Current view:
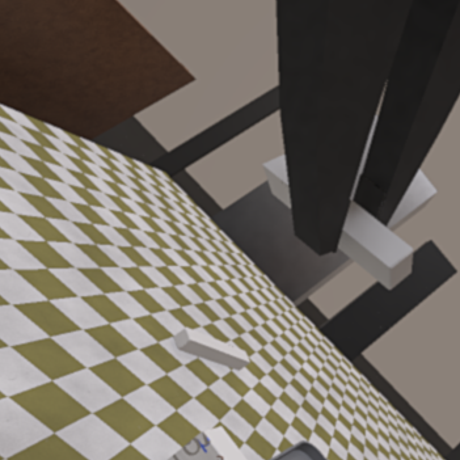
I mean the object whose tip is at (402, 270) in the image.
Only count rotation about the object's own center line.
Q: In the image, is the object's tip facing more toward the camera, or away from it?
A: Toward
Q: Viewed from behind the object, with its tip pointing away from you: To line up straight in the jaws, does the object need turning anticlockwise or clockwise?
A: Anticlockwise
